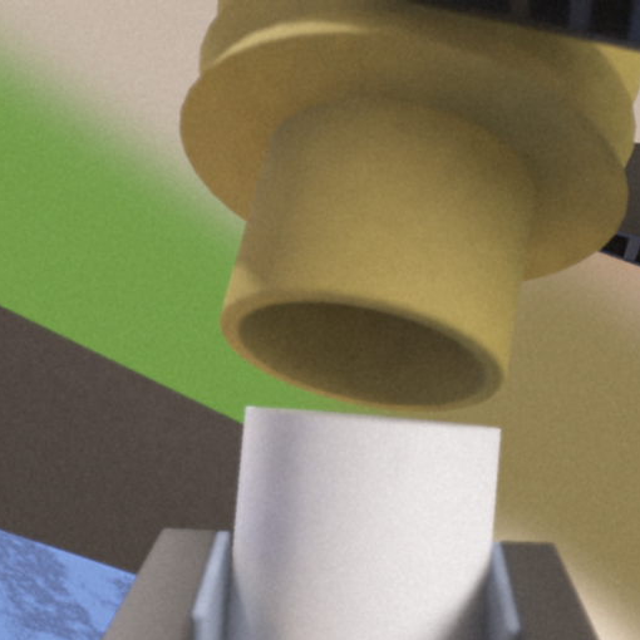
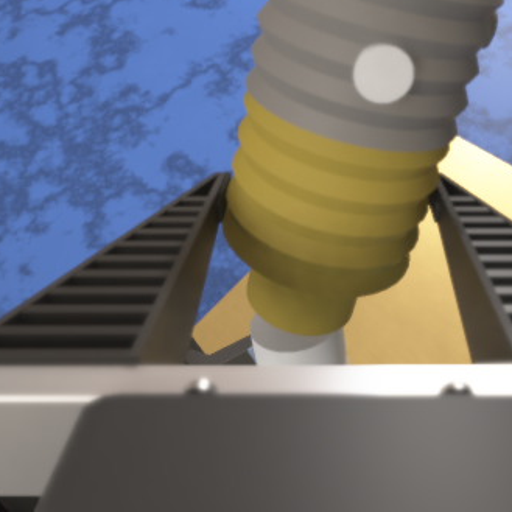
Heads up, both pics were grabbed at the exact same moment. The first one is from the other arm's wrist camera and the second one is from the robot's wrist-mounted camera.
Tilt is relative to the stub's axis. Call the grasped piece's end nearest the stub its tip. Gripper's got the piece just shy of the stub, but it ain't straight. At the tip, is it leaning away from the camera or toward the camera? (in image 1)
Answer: Toward

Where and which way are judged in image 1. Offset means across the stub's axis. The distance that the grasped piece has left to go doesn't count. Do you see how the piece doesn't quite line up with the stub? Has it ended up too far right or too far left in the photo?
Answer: It's ended up too far left.

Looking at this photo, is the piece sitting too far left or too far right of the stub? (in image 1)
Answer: It's sitting too far left.

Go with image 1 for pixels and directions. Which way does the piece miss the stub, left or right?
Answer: left

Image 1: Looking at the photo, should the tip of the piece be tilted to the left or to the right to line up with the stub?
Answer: To the right.

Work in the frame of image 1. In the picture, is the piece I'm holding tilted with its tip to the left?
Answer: Yes

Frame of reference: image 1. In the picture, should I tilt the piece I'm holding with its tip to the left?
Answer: No

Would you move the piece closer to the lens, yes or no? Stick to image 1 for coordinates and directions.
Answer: Yes
